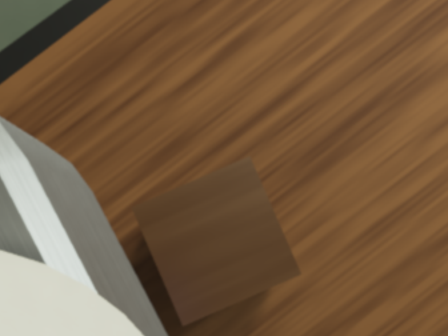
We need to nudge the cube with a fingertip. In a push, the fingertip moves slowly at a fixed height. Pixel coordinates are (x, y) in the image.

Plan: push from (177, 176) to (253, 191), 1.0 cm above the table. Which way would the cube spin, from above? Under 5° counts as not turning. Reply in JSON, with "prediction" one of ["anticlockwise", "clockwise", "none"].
{"prediction": "clockwise"}
